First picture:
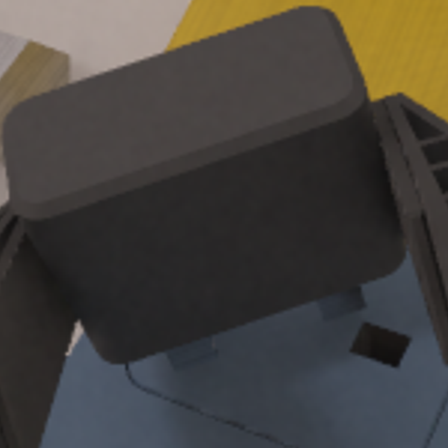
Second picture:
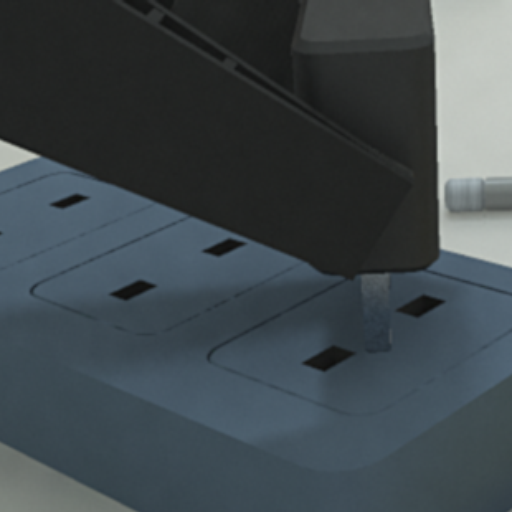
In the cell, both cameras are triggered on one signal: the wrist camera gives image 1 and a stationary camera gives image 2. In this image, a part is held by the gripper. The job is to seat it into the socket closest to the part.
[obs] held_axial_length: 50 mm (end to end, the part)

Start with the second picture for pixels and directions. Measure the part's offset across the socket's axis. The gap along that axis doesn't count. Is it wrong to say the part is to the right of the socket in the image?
No
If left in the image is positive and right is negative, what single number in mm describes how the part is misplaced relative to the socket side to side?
-0.7 mm
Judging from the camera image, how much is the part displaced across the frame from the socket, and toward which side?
0.7 mm toward the right
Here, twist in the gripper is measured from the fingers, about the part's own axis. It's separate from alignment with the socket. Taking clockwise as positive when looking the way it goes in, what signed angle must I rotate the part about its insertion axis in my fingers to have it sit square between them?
5.1°
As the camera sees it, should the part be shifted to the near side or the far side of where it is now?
the near side
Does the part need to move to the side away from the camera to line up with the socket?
No
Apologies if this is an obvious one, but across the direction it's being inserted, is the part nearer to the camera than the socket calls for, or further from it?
further
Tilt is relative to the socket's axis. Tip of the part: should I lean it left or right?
Right.
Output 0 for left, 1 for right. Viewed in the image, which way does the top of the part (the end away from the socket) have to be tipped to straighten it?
0
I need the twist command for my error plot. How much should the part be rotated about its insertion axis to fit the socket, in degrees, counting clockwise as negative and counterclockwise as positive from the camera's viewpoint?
-41.3°
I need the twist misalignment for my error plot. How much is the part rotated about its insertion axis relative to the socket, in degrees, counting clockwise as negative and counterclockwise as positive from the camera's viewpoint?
41.3°
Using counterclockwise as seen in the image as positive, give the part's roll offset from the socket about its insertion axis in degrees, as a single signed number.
41.3
